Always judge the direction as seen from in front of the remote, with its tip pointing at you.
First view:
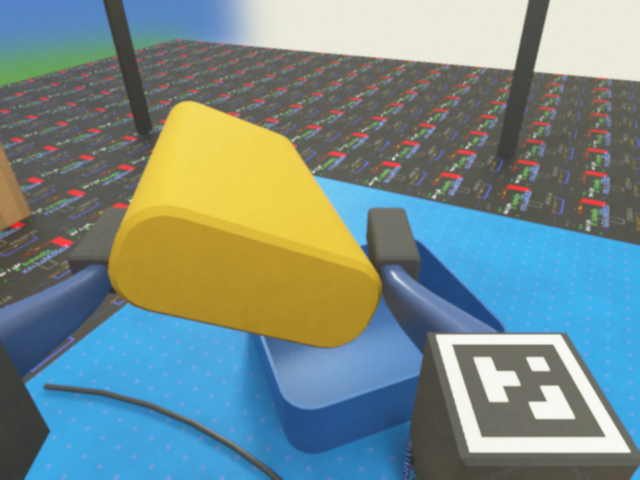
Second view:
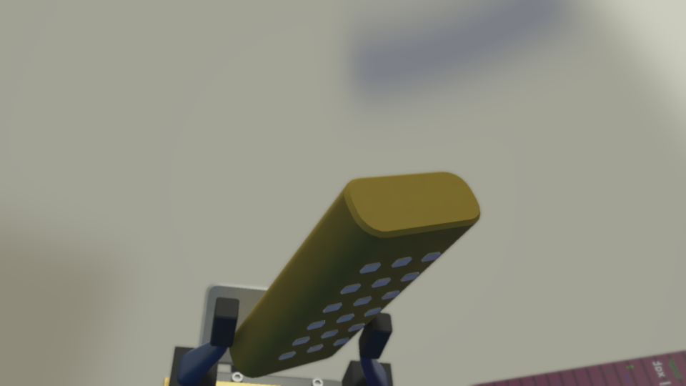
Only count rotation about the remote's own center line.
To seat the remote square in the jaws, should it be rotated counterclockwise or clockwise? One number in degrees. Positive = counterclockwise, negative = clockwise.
-24
